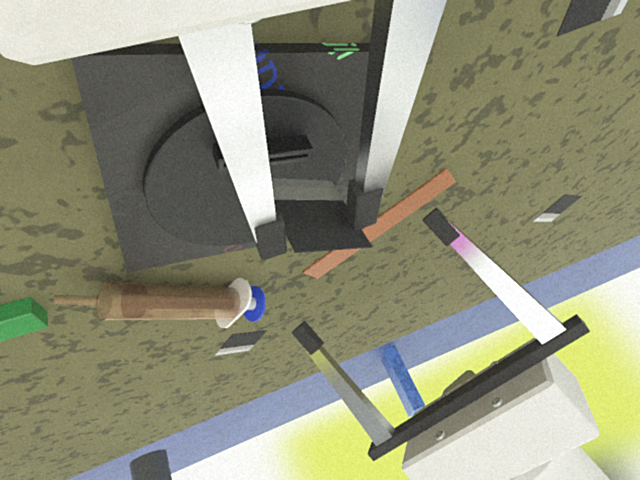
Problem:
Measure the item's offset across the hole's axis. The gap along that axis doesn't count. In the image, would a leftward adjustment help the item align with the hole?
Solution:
Yes
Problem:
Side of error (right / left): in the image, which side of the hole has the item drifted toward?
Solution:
Right
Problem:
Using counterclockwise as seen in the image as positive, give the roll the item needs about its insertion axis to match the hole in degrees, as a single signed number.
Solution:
15
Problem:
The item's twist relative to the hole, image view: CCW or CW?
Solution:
CW
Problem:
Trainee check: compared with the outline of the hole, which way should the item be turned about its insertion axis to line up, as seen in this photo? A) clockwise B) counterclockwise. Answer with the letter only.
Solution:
B
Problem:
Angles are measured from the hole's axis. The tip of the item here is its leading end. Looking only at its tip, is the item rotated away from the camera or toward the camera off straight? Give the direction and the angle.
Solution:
Away from the camera, 2°
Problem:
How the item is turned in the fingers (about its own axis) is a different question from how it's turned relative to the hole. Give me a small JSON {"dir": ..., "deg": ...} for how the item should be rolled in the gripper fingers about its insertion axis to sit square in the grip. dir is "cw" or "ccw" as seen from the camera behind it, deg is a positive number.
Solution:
{"dir": "ccw", "deg": 27}
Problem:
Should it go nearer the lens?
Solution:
Yes
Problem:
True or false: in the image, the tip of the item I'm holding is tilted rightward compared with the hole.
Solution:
False
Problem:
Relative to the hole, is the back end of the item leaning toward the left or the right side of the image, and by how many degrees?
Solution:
Toward the right side, 3 degrees
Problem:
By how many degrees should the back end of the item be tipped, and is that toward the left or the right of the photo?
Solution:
3°, toward the left.
